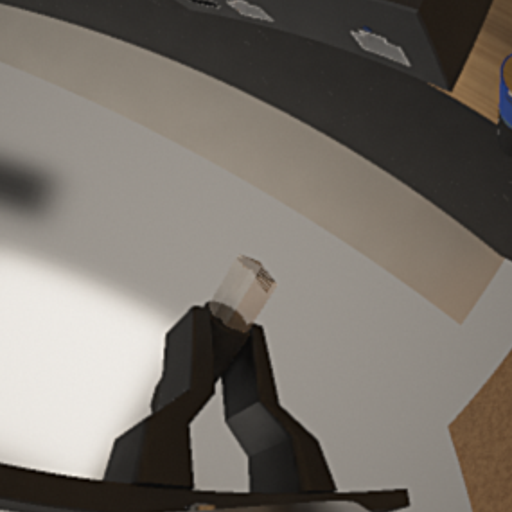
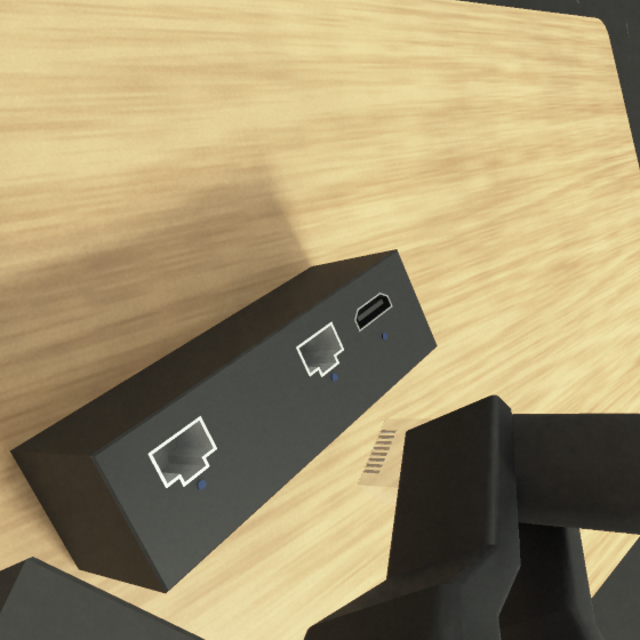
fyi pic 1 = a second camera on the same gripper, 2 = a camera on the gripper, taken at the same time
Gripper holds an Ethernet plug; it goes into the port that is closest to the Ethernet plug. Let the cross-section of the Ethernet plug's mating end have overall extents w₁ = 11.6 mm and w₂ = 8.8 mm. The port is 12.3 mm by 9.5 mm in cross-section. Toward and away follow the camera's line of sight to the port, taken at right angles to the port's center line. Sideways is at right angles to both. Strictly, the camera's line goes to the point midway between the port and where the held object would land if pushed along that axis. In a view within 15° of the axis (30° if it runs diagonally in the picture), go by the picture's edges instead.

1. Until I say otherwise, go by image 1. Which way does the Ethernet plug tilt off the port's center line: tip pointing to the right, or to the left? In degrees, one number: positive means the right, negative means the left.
0
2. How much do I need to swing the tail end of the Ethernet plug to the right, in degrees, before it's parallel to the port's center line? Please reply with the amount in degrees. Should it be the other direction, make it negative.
0
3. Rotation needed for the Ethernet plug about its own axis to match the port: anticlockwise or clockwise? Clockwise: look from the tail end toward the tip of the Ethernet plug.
Clockwise
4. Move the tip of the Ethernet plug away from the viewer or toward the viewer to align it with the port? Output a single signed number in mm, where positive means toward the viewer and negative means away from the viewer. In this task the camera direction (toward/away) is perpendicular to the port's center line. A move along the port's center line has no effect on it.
-0.1
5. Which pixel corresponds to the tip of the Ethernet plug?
(258, 268)
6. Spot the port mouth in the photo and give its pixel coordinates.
(380, 48)
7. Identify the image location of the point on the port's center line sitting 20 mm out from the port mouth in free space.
(343, 118)
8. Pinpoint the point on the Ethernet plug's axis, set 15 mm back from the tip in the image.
(228, 316)
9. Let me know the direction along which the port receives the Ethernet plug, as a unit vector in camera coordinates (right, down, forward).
[0.43, -0.81, -0.41]
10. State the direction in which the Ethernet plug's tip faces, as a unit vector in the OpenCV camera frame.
[0.43, -0.81, -0.41]
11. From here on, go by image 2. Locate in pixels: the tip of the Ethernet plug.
(383, 460)
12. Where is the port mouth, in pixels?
(183, 451)
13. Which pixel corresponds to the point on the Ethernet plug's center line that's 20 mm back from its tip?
(477, 465)
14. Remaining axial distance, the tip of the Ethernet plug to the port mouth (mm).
61.4 mm
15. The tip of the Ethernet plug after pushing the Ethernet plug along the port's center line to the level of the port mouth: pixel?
(183, 451)
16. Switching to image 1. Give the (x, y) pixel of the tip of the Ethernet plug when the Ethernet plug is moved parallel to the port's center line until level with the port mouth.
(381, 48)
